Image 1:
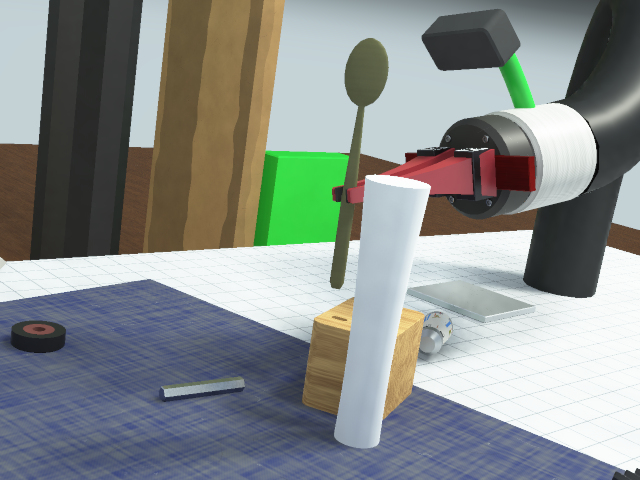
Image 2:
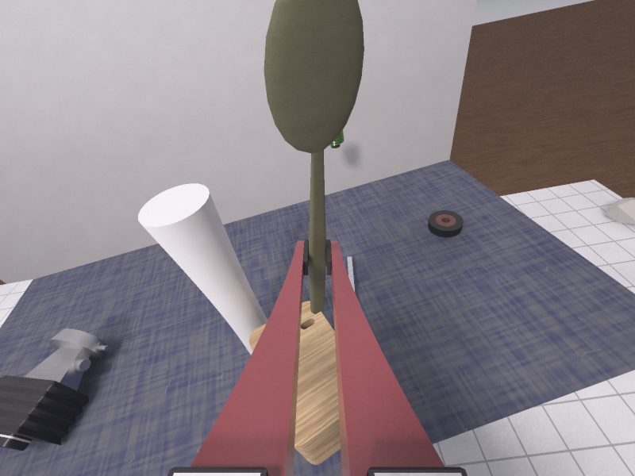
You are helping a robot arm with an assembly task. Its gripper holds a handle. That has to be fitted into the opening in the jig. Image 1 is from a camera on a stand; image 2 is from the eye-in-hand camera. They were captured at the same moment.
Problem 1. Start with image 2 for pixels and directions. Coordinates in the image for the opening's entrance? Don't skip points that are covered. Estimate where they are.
(307, 323)
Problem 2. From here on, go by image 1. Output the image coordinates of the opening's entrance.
(339, 318)
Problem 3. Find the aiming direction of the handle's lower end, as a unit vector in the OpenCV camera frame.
[-0.14, 0.99, 0.01]
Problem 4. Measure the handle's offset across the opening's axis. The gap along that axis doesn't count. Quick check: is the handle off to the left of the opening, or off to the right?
It's off to the left.
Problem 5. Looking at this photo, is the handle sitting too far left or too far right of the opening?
It's sitting too far left.
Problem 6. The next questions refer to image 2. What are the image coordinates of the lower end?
(317, 311)
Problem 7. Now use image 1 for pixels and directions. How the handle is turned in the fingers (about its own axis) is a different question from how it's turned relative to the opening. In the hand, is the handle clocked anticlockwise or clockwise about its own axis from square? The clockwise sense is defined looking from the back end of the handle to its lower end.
Anticlockwise
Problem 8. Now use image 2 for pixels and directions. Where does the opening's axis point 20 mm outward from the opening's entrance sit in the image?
(301, 306)
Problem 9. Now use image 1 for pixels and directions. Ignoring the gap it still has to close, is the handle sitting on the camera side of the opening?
No
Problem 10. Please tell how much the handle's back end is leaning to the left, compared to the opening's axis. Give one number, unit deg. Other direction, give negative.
1
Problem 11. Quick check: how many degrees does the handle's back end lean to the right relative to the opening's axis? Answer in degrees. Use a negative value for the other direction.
-1
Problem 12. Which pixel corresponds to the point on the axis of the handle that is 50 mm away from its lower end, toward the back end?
(347, 207)
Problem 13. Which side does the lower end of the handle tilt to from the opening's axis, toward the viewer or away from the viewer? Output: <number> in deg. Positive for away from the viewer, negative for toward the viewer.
-12
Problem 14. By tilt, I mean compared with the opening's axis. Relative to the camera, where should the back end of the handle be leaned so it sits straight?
Toward the camera
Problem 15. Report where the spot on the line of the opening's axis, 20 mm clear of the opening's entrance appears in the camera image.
(344, 286)
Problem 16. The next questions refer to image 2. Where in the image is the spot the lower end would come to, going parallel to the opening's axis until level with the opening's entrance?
(321, 324)
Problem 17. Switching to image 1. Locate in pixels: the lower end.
(335, 288)
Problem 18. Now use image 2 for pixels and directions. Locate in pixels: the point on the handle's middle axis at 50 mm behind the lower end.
(317, 264)
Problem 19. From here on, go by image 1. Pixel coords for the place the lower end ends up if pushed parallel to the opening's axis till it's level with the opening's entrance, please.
(332, 313)
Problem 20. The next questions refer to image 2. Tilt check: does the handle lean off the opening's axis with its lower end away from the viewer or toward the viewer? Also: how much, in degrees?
Away, 10°
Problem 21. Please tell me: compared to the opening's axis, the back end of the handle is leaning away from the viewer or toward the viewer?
Toward
